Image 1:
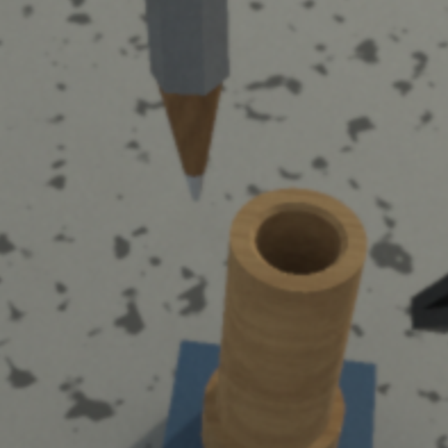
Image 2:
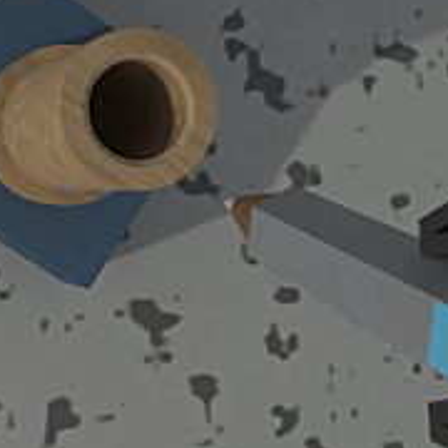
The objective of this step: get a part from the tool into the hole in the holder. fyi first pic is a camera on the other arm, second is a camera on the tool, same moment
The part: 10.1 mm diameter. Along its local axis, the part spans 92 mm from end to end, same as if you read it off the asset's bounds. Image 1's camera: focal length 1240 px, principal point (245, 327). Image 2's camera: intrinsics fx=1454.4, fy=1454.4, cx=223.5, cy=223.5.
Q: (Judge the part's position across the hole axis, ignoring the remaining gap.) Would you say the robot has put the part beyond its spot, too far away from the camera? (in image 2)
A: Yes

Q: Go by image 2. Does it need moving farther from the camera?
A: No.

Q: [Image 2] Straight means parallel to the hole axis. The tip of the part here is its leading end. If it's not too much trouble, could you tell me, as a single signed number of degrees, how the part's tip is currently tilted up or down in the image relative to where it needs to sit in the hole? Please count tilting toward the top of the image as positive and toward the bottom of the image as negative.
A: +9°
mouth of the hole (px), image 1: (298, 238)
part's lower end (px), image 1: (196, 199)
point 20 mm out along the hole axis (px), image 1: (314, 131)
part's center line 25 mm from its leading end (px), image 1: (188, 40)
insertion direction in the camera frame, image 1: [-0.06, 0.61, 0.79]
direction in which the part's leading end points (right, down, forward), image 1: [0.01, 0.71, 0.70]
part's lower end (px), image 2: (229, 202)
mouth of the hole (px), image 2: (139, 109)
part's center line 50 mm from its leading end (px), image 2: (410, 295)
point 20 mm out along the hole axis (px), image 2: (188, 98)
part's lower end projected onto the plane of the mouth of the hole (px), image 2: (224, 201)
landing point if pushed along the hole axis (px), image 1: (195, 207)

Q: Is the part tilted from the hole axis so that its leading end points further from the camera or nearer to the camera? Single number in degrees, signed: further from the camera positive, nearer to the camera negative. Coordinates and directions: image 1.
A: -7

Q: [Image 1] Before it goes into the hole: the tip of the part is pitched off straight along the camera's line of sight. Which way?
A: Toward the lens
